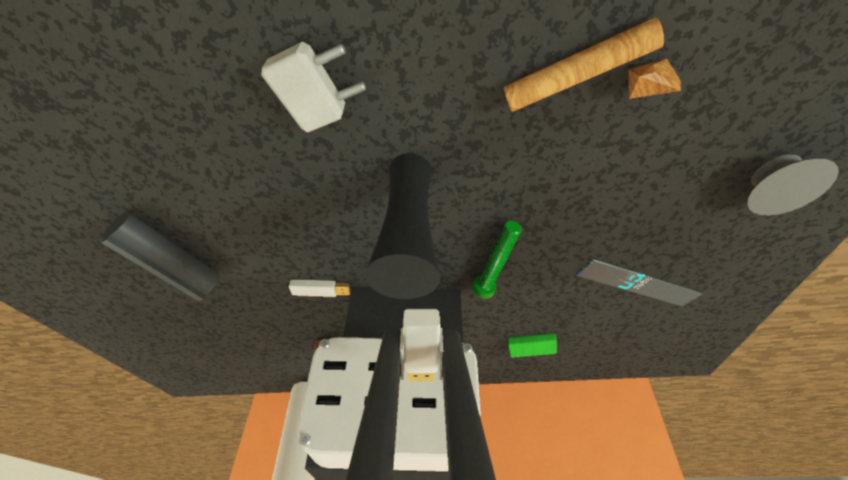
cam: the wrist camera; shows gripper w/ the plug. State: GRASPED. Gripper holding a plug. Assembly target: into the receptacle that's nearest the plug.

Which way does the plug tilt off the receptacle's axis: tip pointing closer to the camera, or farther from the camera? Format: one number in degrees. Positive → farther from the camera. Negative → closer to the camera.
-3
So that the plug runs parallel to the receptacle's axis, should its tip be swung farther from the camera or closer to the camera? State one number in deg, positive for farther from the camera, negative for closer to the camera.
3
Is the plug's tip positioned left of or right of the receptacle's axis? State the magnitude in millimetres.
2.2 mm left
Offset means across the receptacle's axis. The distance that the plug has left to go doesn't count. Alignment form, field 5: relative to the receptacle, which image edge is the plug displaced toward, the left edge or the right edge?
Left edge
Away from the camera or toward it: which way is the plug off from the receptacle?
away
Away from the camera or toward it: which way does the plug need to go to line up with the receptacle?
toward
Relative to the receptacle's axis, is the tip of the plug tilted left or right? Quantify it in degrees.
1 deg right
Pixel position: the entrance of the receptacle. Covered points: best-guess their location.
[424, 402]
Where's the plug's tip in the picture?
[421, 377]
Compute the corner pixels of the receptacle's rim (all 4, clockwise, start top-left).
[412, 397], [436, 398], [436, 408], [411, 407]
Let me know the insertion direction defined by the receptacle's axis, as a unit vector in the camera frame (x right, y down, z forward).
[-0.03, 0.64, 0.77]
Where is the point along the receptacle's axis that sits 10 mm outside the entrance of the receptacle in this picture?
[424, 395]
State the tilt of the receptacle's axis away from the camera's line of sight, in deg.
19
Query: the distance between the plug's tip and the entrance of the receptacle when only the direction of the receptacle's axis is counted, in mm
25.3
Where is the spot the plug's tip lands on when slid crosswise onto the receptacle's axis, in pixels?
[425, 383]
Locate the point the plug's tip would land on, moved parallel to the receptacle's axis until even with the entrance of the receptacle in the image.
[420, 396]
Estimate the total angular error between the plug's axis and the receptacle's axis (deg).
3
